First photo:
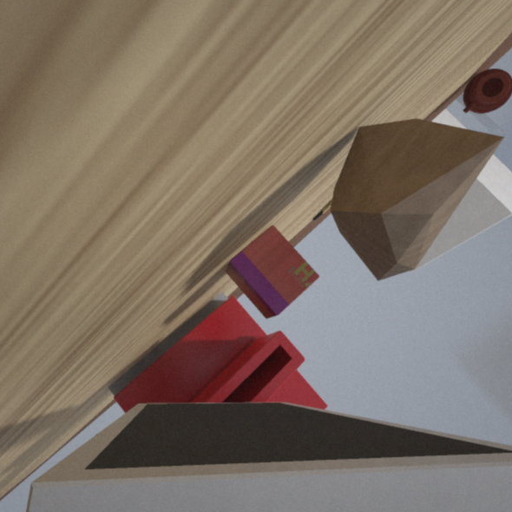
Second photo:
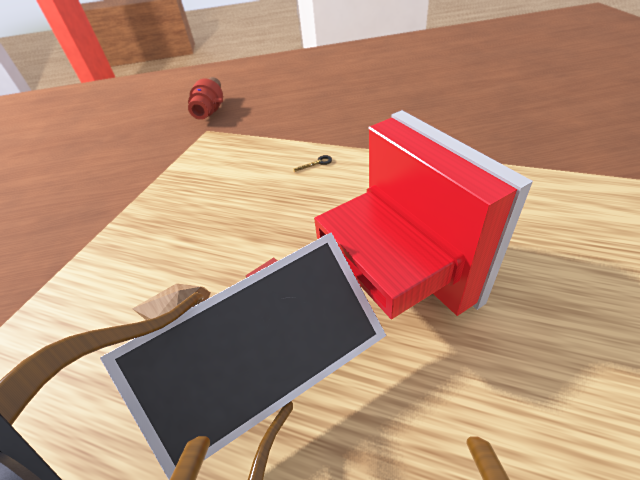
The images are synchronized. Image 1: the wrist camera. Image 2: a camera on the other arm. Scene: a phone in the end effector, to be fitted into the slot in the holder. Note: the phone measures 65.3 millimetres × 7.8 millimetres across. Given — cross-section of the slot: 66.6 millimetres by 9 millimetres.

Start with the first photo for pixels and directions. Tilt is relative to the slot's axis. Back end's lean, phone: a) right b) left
b

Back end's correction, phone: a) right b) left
a

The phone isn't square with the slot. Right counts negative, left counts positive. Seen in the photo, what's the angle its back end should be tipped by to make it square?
-2°

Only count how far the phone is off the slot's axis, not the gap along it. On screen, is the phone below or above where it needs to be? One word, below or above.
below

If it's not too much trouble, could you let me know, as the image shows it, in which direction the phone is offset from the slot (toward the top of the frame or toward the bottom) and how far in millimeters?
Toward the bottom of the frame, 4.2 mm

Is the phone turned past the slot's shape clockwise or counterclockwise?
clockwise

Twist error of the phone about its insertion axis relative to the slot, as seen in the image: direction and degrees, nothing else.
clockwise 42°

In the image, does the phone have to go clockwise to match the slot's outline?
No.

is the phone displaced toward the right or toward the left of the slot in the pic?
toward the left
